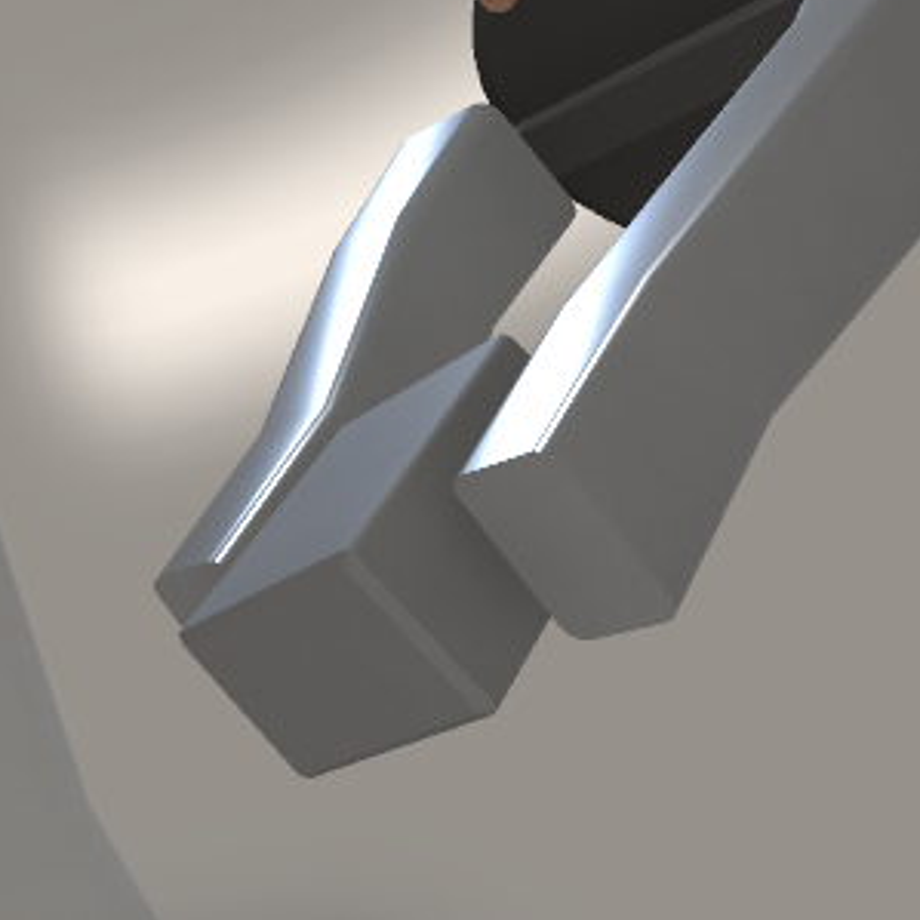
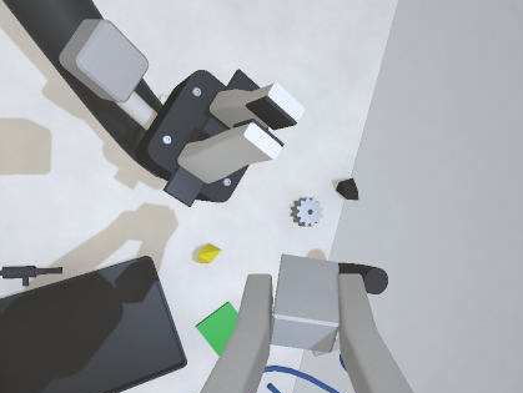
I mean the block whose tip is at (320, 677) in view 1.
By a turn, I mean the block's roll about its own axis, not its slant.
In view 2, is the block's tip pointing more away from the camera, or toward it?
away
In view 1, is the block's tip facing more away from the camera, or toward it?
toward
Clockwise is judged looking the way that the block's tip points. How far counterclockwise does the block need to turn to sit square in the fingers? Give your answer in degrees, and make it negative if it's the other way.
8.2
